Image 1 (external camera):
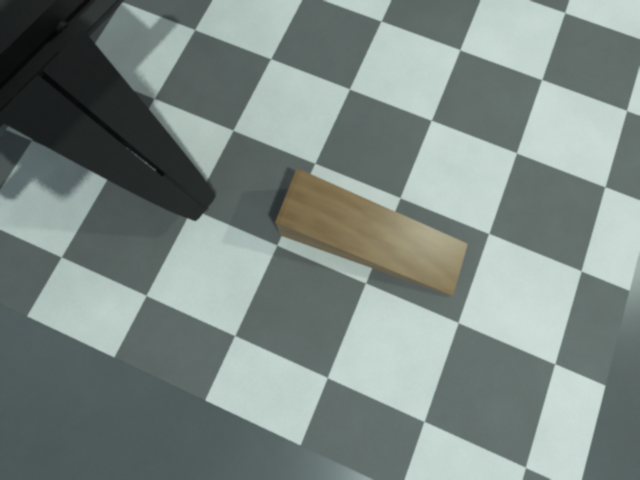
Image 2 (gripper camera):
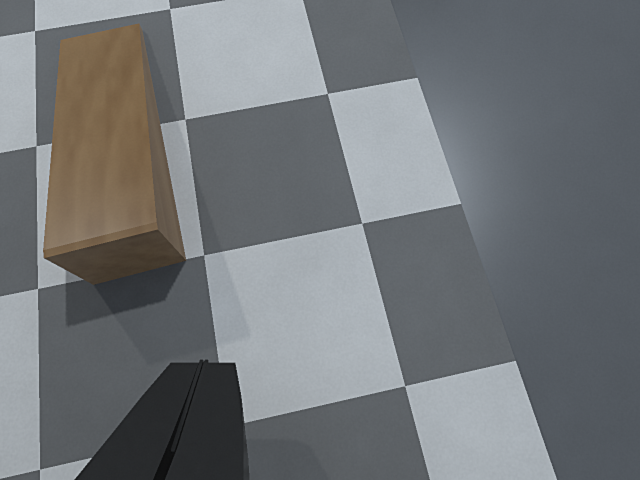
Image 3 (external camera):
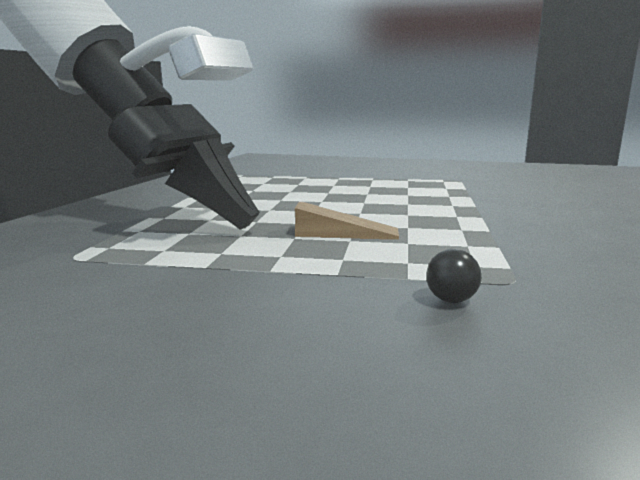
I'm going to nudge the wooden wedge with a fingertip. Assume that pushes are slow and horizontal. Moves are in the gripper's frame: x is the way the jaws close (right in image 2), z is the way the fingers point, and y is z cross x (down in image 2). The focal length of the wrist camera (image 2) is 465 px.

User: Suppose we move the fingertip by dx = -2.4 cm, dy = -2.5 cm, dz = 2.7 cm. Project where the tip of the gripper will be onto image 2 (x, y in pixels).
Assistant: (129, 239)

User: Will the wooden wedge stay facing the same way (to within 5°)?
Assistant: Yes.
